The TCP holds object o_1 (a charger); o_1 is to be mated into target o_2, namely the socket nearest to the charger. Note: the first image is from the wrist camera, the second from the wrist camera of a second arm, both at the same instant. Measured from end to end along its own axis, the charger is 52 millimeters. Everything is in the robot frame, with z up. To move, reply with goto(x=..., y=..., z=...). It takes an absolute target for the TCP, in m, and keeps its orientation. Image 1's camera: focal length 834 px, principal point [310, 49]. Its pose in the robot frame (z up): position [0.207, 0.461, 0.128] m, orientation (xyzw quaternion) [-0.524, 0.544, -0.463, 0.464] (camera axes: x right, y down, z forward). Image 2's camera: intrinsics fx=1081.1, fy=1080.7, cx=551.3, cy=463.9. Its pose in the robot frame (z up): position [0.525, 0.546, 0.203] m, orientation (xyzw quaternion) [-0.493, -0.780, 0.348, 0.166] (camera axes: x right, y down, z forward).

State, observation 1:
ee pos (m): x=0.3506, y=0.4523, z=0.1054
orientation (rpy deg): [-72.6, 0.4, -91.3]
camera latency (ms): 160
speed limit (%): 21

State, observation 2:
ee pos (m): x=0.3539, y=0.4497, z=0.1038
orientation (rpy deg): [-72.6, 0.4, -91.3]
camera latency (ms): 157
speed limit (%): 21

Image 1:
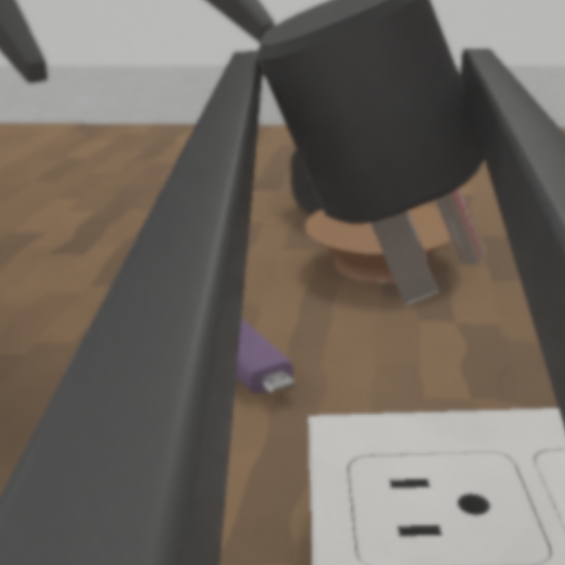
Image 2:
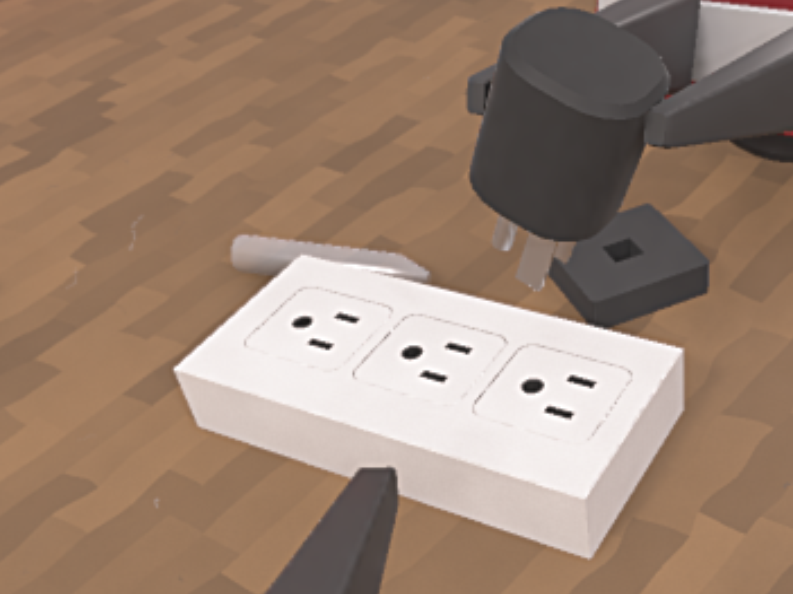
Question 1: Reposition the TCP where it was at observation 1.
goto(x=0.3506, y=0.4523, z=0.1054)
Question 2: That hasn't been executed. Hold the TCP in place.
goto(x=0.3539, y=0.4497, z=0.1038)
